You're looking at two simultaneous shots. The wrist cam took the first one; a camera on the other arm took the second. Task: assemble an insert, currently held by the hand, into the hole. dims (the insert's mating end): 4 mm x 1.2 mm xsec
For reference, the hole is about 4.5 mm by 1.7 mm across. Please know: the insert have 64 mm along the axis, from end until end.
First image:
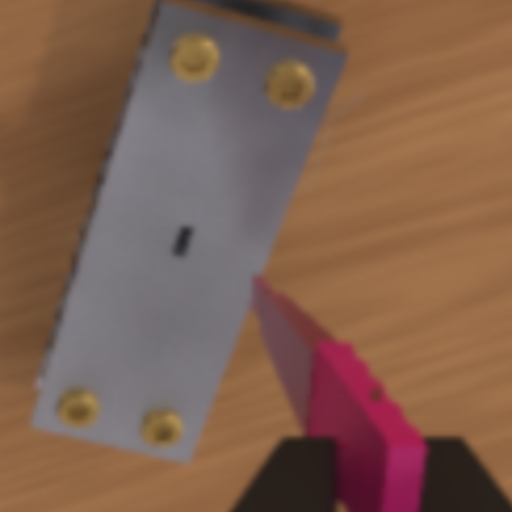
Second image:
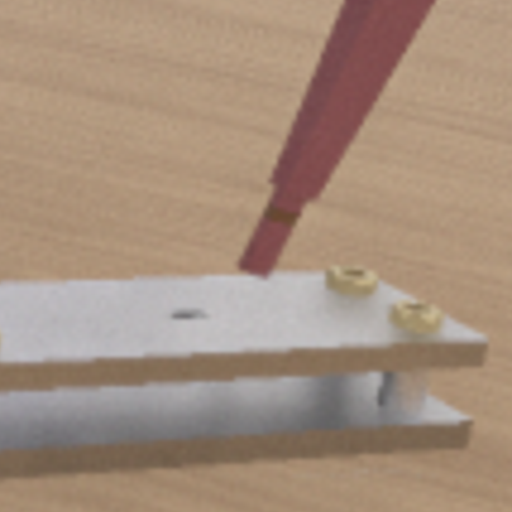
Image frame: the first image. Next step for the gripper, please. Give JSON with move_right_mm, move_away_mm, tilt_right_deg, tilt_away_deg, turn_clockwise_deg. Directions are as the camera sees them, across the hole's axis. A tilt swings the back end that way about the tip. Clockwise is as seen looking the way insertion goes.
{"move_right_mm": -9.0, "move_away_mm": -2.7, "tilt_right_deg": -10, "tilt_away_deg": 15, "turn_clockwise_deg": 12}
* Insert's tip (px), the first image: (256, 290)
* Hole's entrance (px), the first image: (183, 241)
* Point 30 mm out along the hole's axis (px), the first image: (179, 380)
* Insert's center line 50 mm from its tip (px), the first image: (360, 444)
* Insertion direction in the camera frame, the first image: [-0.06, -0.64, 0.77]
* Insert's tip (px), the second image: (251, 273)
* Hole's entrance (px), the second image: (188, 314)
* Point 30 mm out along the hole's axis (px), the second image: (233, 31)
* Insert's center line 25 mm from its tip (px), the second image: (365, 46)
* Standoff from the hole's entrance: 8 mm
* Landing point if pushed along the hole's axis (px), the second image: (239, 345)
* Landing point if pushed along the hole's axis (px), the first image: (254, 258)
